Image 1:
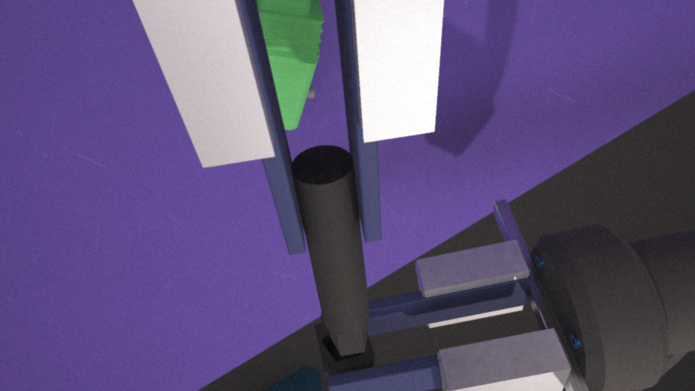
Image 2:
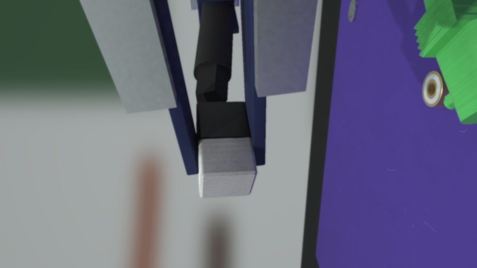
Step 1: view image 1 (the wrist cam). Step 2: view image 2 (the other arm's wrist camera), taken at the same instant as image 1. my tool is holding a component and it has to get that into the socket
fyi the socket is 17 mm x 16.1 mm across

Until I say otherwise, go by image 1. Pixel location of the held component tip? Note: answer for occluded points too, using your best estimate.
(350, 340)

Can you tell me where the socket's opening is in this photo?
(343, 341)

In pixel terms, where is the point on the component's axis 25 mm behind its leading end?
(343, 298)

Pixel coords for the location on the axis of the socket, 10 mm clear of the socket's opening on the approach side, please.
(342, 329)

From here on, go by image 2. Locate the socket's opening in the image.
(220, 116)

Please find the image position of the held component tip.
(210, 101)

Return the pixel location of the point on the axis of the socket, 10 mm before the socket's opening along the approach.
(218, 99)

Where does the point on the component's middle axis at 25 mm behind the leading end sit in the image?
(213, 62)

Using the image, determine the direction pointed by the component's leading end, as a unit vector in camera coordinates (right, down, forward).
[-0.02, 0.81, -0.58]

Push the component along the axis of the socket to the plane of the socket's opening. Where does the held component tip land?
(211, 113)

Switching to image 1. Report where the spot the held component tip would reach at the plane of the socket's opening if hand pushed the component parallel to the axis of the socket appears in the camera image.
(351, 348)

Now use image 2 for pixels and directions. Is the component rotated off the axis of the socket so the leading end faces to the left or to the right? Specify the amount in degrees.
Left, 8°

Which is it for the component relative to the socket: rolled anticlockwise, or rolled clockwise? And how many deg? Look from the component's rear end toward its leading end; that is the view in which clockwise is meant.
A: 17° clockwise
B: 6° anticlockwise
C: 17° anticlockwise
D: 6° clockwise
D

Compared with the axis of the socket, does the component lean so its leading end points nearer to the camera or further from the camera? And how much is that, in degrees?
Nearer, 1°

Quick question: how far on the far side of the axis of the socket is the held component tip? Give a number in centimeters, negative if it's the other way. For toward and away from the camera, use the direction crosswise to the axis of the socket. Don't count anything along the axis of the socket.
-0.3

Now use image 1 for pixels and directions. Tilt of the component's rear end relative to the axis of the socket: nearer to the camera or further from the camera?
Further

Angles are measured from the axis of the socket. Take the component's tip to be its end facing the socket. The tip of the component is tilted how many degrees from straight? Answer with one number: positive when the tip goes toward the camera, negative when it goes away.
+8°
